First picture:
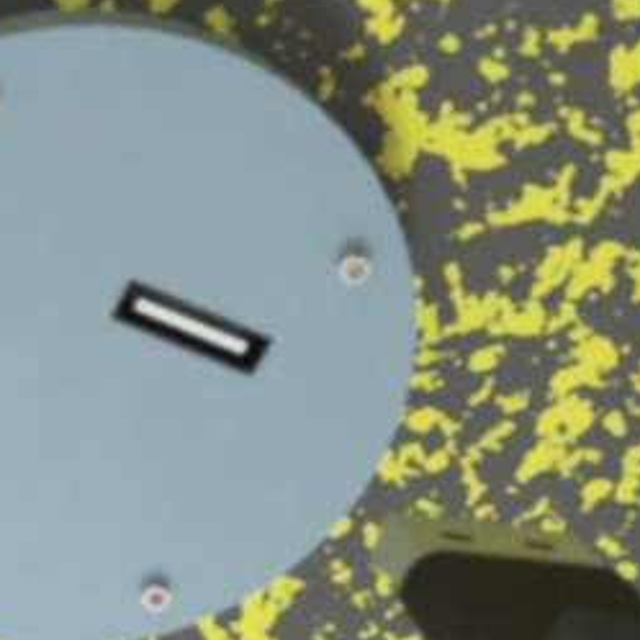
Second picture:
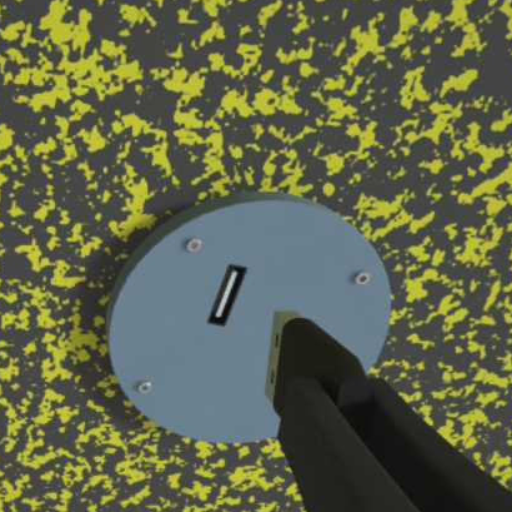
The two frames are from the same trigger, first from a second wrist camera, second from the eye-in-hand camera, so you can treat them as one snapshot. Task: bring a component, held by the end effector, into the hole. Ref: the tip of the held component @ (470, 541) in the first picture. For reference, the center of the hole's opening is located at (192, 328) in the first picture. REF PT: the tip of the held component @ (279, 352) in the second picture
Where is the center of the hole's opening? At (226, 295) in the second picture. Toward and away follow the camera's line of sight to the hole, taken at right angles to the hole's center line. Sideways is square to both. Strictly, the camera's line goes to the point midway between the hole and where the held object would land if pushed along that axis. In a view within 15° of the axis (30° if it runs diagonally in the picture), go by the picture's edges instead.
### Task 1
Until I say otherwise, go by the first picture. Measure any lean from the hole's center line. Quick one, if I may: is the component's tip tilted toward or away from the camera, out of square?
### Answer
Toward
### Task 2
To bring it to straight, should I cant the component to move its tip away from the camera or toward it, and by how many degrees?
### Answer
Tip away from the camera, 7.2°
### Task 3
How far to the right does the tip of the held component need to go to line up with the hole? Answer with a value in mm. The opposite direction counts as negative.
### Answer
-16.9
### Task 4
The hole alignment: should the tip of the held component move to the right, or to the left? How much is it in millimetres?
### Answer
16.9 mm left
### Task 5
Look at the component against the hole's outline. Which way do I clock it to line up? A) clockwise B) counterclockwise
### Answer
A
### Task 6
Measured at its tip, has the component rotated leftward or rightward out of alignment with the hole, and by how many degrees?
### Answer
Leftward, 5.8°
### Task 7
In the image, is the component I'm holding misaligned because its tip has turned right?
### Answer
No
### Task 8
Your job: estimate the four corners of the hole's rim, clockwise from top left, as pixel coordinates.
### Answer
(132, 282), (269, 340), (250, 373), (113, 316)
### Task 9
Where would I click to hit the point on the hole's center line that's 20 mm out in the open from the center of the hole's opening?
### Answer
(217, 388)
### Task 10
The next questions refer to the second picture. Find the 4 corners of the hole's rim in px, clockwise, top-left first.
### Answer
(230, 265), (245, 268), (223, 325), (208, 322)
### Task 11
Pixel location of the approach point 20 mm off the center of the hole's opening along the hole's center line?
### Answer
(244, 325)
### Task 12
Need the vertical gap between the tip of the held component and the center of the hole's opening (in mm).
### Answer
63.2
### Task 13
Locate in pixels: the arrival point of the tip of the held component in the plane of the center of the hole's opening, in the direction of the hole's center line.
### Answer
(214, 249)
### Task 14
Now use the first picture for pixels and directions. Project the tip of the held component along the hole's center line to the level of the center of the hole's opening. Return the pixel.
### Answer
(323, 309)
